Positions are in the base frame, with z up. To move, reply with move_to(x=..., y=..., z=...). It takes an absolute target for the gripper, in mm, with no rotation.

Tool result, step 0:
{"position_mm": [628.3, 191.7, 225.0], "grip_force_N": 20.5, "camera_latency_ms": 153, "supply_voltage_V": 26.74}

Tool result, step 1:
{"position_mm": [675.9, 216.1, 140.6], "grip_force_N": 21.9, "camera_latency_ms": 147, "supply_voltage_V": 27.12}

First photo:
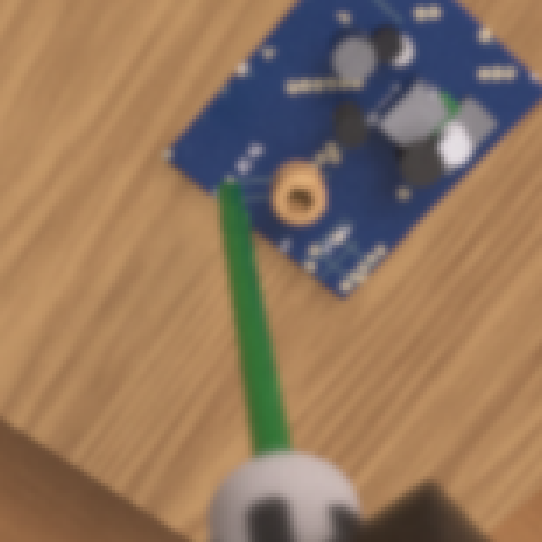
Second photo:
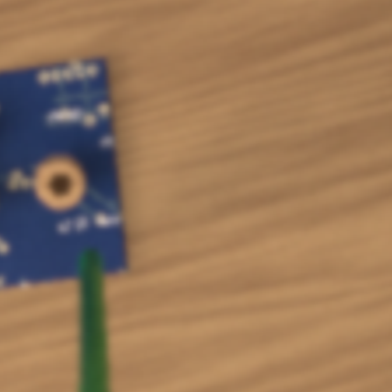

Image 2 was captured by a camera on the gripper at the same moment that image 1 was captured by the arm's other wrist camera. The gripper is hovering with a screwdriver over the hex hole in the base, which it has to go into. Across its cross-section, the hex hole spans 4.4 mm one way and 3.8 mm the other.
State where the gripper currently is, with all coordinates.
[675.9, 216.1, 140.6]
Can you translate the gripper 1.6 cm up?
move_to(x=675.9, y=216.1, z=156.6)
